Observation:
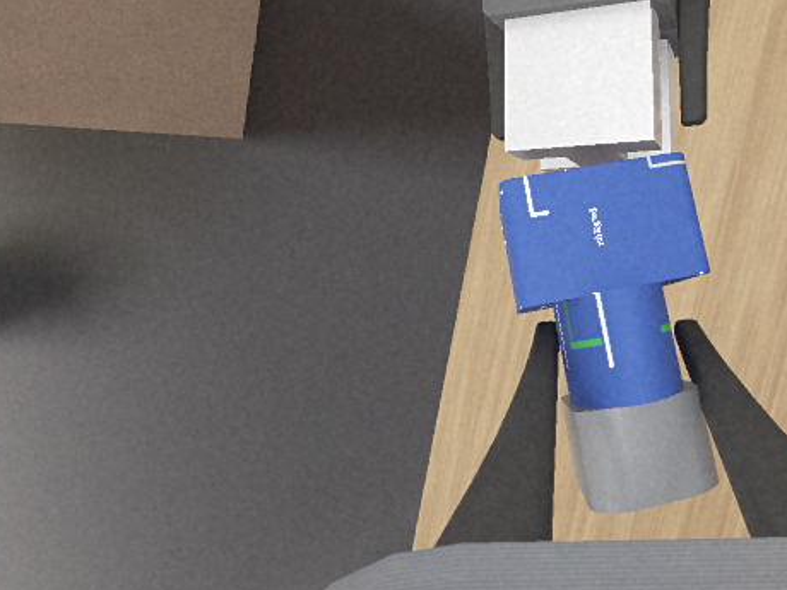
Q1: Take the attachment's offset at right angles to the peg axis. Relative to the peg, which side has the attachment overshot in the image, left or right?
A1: Left

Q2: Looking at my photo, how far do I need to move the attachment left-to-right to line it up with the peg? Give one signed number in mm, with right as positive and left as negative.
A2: +2.7 mm

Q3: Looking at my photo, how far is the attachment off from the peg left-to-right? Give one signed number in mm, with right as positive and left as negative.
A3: -2.7 mm

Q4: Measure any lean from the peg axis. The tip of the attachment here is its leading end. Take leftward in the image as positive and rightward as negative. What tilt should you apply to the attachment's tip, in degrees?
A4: -10.4°

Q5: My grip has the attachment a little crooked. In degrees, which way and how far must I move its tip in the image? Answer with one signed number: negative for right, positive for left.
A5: -10.4°

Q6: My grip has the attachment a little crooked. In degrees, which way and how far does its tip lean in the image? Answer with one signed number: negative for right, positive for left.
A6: 10.4°

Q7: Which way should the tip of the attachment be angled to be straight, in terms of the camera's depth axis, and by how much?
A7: Toward the camera, 2.4°

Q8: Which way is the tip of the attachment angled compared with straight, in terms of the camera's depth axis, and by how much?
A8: Away from the camera, 2.4°
